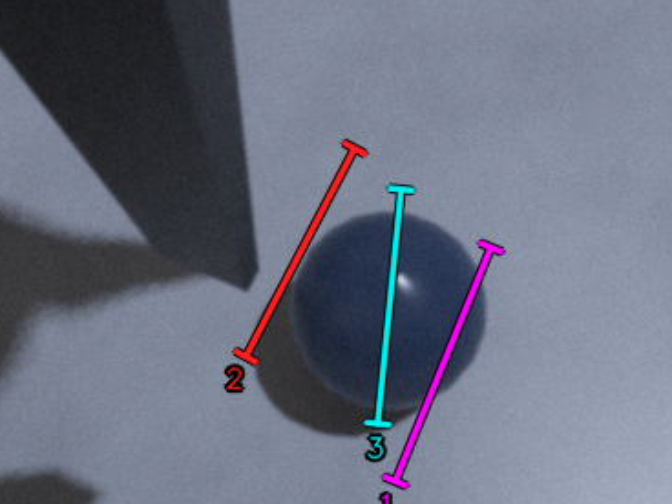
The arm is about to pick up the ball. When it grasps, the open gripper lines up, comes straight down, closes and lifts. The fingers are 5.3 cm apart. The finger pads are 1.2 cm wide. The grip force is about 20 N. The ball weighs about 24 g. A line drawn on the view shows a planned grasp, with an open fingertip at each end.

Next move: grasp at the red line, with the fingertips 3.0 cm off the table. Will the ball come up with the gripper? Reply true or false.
false
